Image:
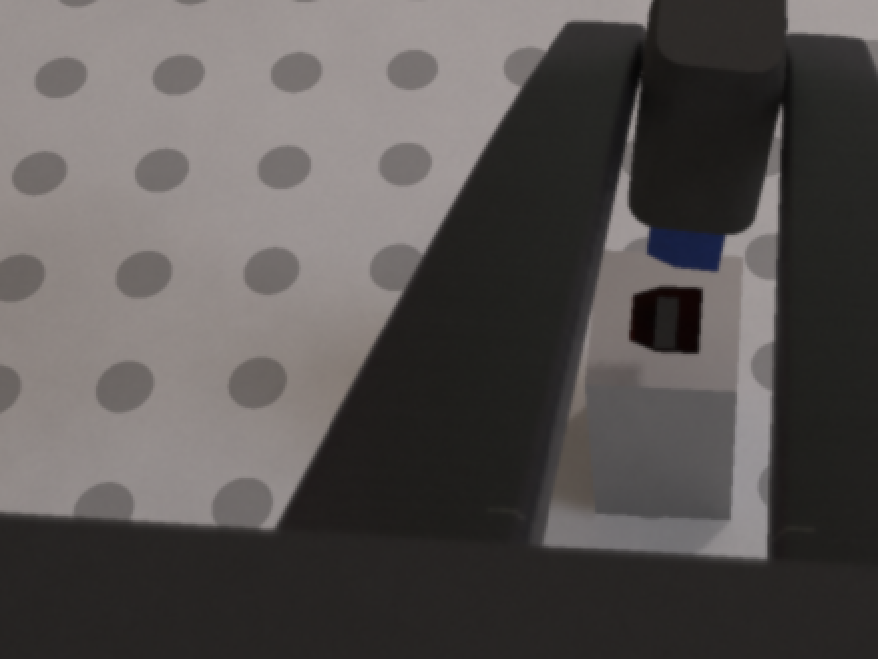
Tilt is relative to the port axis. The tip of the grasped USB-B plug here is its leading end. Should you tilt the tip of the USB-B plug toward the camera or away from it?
toward
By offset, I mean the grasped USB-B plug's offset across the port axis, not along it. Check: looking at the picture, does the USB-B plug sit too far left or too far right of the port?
Too far right
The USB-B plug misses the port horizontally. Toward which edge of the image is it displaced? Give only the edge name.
right
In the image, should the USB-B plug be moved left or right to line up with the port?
Left
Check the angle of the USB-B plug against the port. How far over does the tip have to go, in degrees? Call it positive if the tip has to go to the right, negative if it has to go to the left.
+5°
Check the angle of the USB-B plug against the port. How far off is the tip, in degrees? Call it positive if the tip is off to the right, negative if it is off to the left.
-5°
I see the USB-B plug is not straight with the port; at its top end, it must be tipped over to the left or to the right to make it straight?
It must be tipped to the left.
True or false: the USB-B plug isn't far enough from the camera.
True
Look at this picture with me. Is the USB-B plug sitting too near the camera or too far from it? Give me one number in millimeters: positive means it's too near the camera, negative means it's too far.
+1 mm
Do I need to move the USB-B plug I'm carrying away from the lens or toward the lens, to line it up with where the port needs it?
I need to move it away from the lens.
